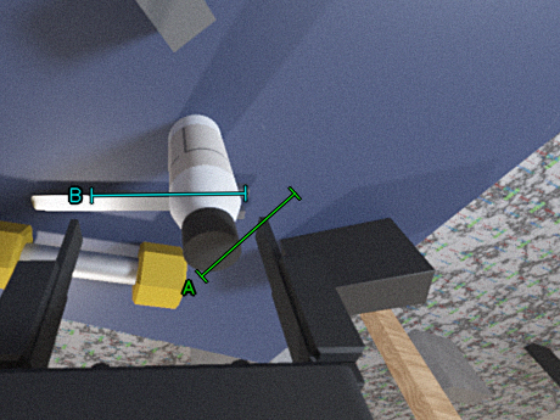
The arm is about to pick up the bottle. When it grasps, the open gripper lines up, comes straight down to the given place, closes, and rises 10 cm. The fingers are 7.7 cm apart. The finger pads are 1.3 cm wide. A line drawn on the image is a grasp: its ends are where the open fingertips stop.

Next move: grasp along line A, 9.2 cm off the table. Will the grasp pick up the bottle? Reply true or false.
false
